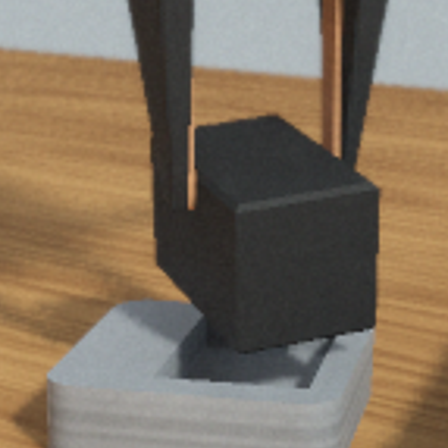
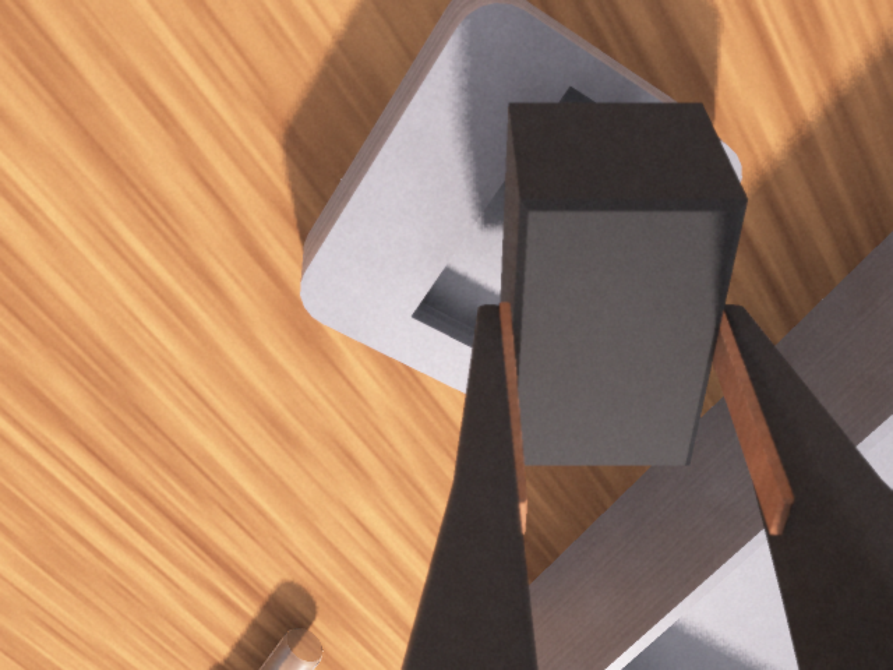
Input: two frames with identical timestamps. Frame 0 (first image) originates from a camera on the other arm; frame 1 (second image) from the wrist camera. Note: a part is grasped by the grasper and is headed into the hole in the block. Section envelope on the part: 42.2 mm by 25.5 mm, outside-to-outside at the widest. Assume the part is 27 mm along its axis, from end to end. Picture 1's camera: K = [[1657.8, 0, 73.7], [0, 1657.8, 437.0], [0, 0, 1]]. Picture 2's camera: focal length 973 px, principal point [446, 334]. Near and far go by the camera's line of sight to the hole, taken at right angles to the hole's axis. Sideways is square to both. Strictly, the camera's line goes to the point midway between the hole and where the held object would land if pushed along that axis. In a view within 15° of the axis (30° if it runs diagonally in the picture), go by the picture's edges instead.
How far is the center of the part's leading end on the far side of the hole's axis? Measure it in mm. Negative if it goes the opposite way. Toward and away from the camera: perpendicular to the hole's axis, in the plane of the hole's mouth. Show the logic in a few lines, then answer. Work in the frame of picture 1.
Picture 1: leading end at [260, 298], hole at [254, 346]
Picture 2: leading end at [589, 234], hole at [556, 248]
Let g be the gap along the axis, d the offset away from picture 1's camera, and s the offset to the right in picture 1
s ≈ 0.9 mm
In picture 1 it looks 8.8 mm out along the axis: 0.96 g + 0.29 d = 8.8
In picture 2 it looks 0.1 mm out along the axis: 0.47 g - 0.61 d + 0.64 s = 0.1
Solving: g = 7.2 mm, d = 6.4 mm
Answer: +6.4

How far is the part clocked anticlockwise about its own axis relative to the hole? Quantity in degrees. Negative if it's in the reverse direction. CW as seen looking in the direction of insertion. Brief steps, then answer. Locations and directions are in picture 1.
Across its leading end, its midline runs from [199, 309] to [320, 287]
Matched to the hole, that would run from [196, 294] to [325, 302]
So it's rolled about 33° anticlockwise
Answer: +33

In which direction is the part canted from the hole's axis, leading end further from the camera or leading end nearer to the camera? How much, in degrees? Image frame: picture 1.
9° further

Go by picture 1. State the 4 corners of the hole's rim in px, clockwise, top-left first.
[207, 310], [345, 319], [308, 388], [152, 377]

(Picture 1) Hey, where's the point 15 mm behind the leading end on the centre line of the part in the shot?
[259, 220]

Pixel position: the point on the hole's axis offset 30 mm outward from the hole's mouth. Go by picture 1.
[257, 180]

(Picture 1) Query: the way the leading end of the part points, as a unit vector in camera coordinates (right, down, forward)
[0.06, 0.87, 0.48]

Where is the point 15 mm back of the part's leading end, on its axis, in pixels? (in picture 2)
[602, 294]

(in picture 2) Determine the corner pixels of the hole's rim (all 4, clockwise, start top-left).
[570, 85], [710, 176], [545, 385], [410, 316]

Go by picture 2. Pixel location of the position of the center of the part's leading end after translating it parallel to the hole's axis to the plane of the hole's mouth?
[579, 214]

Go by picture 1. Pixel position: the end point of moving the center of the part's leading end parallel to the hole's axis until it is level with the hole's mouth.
[259, 336]
